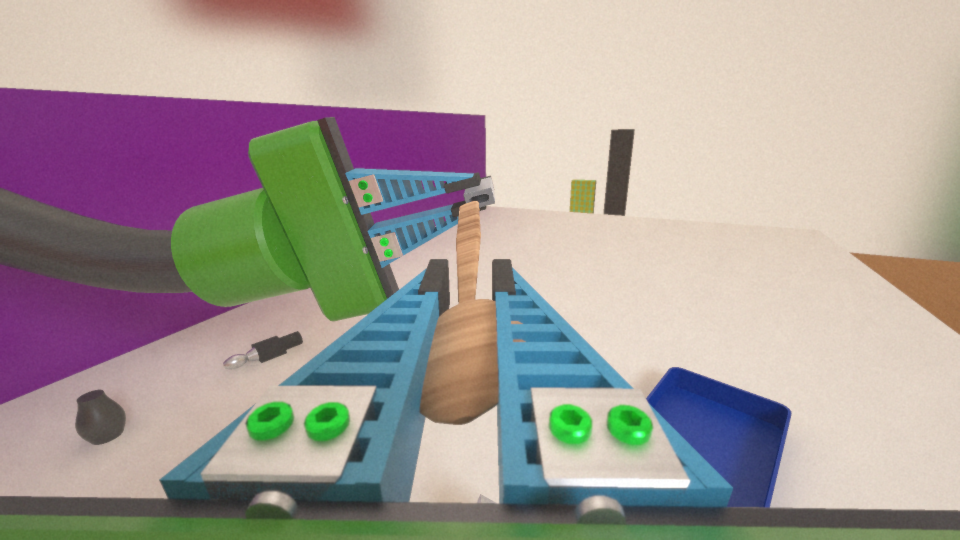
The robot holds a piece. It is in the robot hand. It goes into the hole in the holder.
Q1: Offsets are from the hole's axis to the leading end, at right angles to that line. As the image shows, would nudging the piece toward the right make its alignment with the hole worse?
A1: No
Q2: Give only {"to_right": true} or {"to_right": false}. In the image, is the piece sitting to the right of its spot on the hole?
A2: {"to_right": false}
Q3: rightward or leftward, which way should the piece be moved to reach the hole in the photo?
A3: rightward
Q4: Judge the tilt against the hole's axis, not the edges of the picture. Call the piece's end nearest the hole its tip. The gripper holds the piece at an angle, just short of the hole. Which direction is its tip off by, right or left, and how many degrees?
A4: Left, 2.3 degrees
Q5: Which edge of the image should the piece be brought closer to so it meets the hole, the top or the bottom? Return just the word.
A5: bottom
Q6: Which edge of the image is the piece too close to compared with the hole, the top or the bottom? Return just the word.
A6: top
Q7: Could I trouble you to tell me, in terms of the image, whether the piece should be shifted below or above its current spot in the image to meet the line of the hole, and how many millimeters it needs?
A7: Below, 2.6 mm
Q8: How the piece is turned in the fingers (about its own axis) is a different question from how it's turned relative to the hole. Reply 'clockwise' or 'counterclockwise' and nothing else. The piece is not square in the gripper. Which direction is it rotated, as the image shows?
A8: counterclockwise
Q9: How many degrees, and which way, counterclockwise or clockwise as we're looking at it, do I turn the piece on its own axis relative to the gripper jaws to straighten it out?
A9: 18.3 degrees clockwise
